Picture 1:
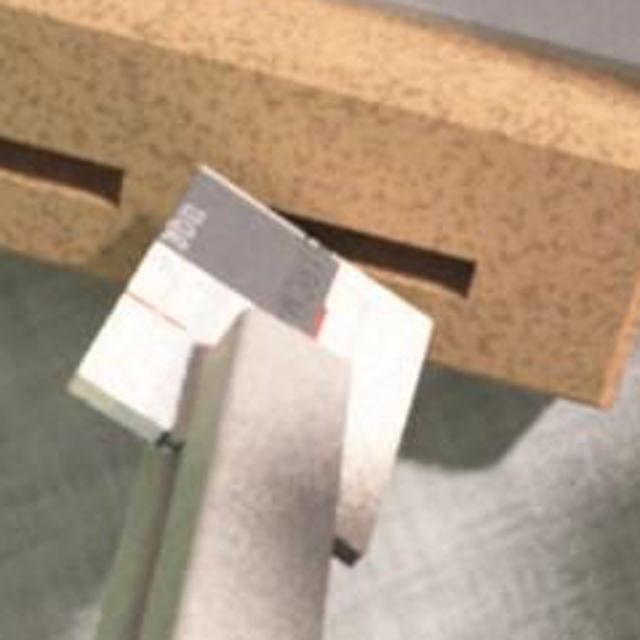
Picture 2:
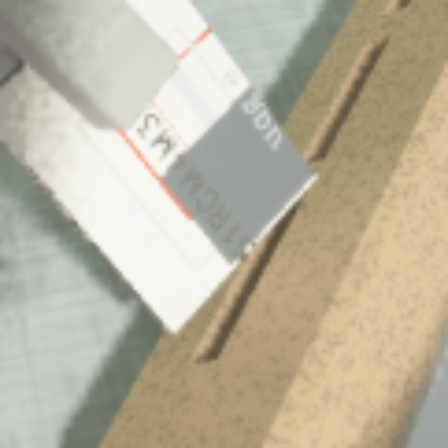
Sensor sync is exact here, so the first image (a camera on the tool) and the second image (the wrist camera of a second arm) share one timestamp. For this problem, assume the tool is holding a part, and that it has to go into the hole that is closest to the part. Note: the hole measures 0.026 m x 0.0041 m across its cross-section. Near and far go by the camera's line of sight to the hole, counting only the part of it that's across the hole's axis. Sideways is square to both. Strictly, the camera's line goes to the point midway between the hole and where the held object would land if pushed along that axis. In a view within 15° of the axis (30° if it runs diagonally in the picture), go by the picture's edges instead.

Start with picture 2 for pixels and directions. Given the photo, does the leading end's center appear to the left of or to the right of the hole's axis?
Right
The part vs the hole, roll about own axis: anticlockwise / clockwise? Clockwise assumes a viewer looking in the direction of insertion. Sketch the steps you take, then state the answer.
Across its leading end, its midline runs from [169, 333] to [312, 177]
Matched to the hole, that would run from [198, 334] to [283, 180]
So it's rolled about 23° clockwise
Answer: Clockwise
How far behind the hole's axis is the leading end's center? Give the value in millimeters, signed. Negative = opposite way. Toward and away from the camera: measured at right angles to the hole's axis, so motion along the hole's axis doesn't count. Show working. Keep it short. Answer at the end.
Picture 2: leading end at [242, 253], hole at [250, 273]
Picture 1: leading end at [313, 252], hole at [328, 243]
Let g be the gap along the axis, d the offset away from picture 2's camera, and s the offset to the right in picture 2
s ≈ 0.7 mm
In picture 2 it looks 2.2 mm out along the axis: 0.89 g + 0.46 d = 2.2
In picture 1 it looks -0.9 mm across the axis (right is positive): -0.56 d - 0.83 s = -0.9
Solving: g = 2.2 mm, d = 0.6 mm
Answer: 0.6
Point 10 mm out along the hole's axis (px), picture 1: [304, 301]
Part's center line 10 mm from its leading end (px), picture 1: [287, 311]
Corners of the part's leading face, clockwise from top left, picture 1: [202, 164], [432, 320], [419, 336], [190, 181]
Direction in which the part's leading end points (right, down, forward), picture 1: [0.16, -0.56, 0.81]
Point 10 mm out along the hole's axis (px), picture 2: [197, 207]
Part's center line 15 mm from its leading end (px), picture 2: [162, 150]
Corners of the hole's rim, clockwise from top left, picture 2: [279, 198], [307, 190], [217, 359], [187, 364]
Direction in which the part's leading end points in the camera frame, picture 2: [0.52, 0.68, 0.52]
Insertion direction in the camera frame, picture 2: [0.52, 0.68, 0.52]
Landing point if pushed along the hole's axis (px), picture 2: [254, 267]
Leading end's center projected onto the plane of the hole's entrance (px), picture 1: [318, 239]
